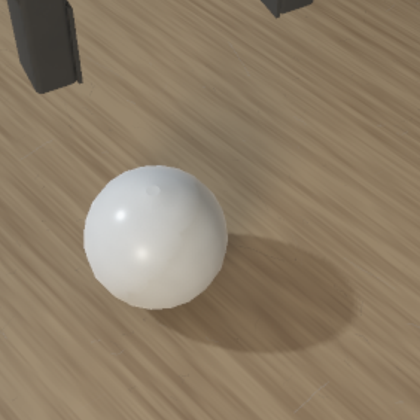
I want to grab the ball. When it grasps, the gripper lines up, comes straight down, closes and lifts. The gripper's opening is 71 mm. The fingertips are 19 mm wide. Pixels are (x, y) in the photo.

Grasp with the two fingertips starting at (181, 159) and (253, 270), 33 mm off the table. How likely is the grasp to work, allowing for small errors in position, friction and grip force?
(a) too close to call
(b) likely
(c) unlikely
c
